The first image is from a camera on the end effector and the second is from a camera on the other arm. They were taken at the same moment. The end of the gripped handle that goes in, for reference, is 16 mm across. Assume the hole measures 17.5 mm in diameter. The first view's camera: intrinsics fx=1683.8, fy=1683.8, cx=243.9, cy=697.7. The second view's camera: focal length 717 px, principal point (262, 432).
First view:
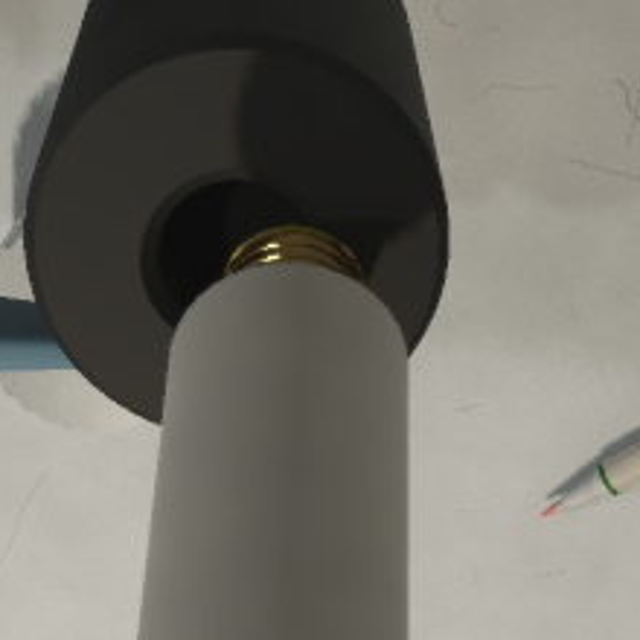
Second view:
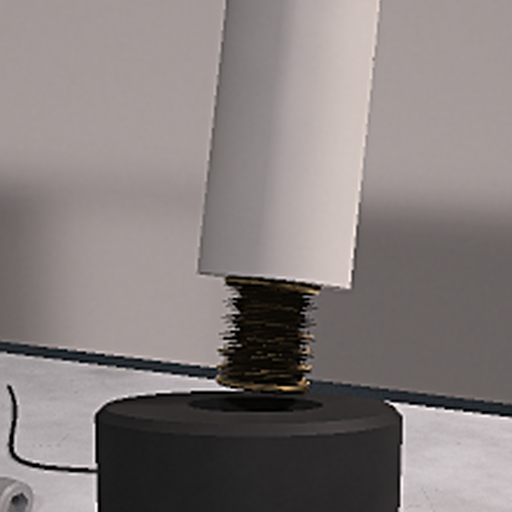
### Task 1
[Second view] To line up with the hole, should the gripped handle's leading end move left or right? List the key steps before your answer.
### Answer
Leading end at (262, 387), hole at (254, 403)
Gap along the axis ≈ 2.0 mm
Pushed straight in, it lands at (262, 399)
Its miss has a component of 7.1 px right
Scale that way ≈ 6.33 px/mm
Offset = 7.1 / 6.33 = 1.1 mm
Final answer: left

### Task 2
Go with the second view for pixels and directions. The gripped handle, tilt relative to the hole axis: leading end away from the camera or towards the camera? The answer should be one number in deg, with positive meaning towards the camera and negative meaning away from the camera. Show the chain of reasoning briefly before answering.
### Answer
If it were straight, the gripped handle would be seen about 85° from end-on
It's seen about 84° from end-on
Its tail end leans 85 - 84 = 1° towards the camera, so its leading end points away from the camera
Final answer: -1

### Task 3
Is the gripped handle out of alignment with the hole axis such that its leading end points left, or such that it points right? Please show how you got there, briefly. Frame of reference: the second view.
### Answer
Leading end at (262, 387)
50 mm back along its center line: (297, 57)
If it were straight, that would be at (264, 57)
The difference has a component of 32.5 px right
At about 6.64 px/mm, that's 32.5 / 6.64 = 4.9 mm
Its tail end leans asin(4.9 / 50) = 6° that way, so its leading end points left
Final answer: left

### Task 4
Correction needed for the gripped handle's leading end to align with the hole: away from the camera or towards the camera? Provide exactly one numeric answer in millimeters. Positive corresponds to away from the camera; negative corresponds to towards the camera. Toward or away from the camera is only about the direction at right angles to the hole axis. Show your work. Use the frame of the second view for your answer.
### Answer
The second view: leading end at (262, 387), hole at (254, 403)
The first view: leading end at (293, 287), hole at (236, 263)
Let g be the gap along the axis, d the offset away from the second view's camera, and s the offset to the right in the second view
s ≈ 1.1 mm
In the second view it looks 2.7 mm out along the axis: 0.99 g + 0.11 d = 2.7
In the first view it looks 6.3 mm across the axis (right is positive): 1.0 d - 0.05 s = 6.3
Solving: g = 2.0 mm, d = 6.4 mm
Final answer: -6.4
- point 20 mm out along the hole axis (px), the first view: (231, 345)
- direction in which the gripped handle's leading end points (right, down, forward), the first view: [0.05, -0.68, 0.73]
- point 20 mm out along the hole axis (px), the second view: (255, 270)
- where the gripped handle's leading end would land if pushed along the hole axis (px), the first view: (293, 279)
